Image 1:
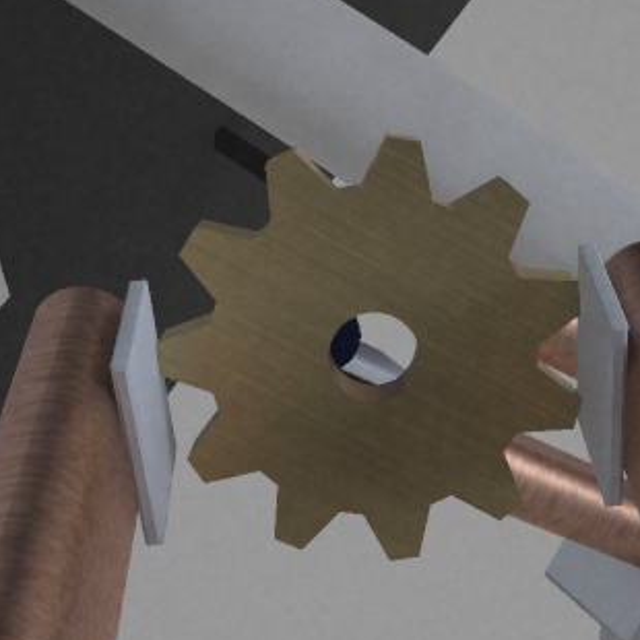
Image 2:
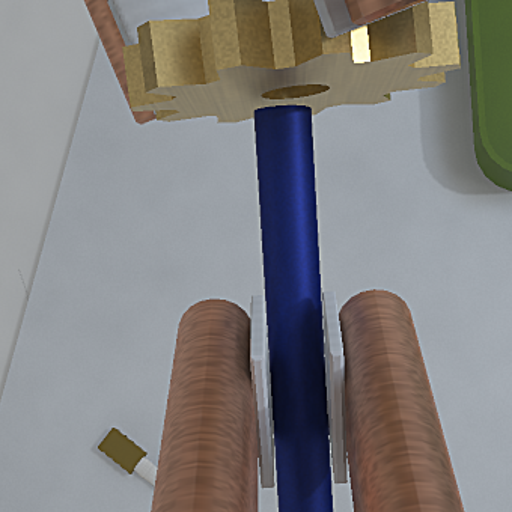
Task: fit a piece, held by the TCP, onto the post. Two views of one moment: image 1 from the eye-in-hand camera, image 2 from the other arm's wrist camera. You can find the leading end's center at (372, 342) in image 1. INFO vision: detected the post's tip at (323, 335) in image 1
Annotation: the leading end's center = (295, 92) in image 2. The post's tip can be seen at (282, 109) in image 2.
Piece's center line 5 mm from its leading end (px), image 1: (373, 352)
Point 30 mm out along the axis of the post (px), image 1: (330, 386)
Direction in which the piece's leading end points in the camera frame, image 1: [-0.04, -0.26, 0.96]
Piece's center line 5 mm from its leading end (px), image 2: (291, 52)
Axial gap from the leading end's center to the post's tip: 1.4 mm
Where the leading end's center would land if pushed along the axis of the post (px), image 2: (296, 103)
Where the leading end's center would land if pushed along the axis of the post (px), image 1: (371, 340)
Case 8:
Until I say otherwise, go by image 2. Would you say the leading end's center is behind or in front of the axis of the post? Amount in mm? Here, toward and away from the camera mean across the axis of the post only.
In front, 4.7 mm
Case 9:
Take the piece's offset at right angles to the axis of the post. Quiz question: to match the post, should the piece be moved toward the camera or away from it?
Away from it
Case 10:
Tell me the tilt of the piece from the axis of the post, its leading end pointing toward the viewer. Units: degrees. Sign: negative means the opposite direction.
0
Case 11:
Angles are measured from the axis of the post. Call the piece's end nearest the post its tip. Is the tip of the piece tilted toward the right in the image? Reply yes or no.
yes
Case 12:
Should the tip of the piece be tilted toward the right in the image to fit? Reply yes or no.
no
